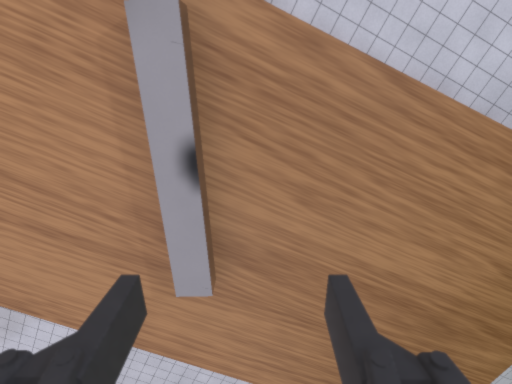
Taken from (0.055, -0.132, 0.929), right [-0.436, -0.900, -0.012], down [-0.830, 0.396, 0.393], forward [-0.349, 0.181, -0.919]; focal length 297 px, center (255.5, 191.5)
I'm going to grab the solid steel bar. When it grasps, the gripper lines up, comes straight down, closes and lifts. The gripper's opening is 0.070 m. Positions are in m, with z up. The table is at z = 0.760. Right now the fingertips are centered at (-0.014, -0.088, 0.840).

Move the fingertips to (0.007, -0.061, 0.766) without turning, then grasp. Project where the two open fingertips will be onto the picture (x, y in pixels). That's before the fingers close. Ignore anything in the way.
(129, 197) and (245, 197)

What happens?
It's held firmly, and lifts cleanly.

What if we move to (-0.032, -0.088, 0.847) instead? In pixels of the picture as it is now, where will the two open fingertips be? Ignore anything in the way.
(162, 339) and (345, 340)

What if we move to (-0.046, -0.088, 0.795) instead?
(204, 278) and (329, 278)

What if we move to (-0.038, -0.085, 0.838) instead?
(172, 333) and (339, 333)

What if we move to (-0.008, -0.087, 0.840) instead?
(133, 284) and (318, 284)
